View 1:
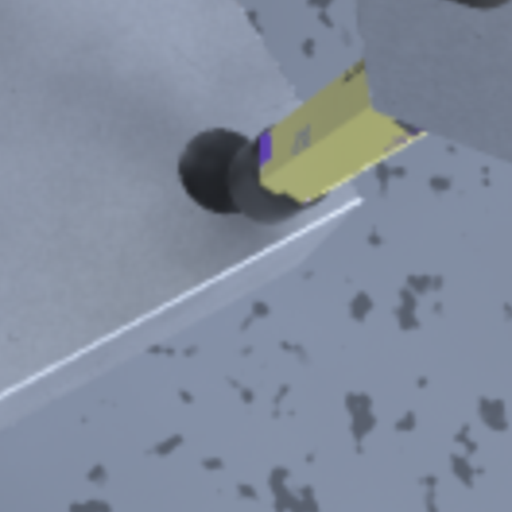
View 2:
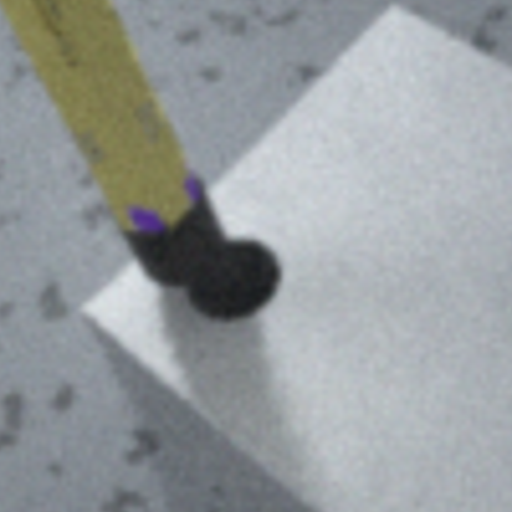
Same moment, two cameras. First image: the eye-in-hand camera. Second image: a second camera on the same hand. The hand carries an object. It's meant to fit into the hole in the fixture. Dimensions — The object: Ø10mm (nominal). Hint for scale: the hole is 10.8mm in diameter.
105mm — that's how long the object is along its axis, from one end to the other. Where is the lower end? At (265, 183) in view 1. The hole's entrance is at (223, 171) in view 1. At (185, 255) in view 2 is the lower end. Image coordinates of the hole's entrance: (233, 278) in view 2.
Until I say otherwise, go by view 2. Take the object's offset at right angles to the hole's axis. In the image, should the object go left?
No

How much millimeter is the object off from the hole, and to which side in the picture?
4.0 mm to the left

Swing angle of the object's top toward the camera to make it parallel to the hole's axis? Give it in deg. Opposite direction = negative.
7

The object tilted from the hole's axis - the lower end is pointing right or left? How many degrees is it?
Right, 4°

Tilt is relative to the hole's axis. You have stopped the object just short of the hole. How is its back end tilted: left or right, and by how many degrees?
Left, 4°

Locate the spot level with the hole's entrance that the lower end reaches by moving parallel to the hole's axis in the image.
(191, 271)

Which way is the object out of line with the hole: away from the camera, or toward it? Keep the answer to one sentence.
It is out of line away from the camera.

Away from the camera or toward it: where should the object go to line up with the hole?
Toward it

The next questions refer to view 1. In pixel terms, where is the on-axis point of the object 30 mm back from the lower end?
(365, 116)

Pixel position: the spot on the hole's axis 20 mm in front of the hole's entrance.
(266, 107)

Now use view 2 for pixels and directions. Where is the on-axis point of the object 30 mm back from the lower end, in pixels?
(93, 71)

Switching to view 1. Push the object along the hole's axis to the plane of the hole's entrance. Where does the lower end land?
(258, 193)

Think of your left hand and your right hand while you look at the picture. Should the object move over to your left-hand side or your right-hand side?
It should move over to the left-hand side.

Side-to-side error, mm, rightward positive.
4.3 mm

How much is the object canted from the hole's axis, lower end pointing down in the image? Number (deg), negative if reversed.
-6
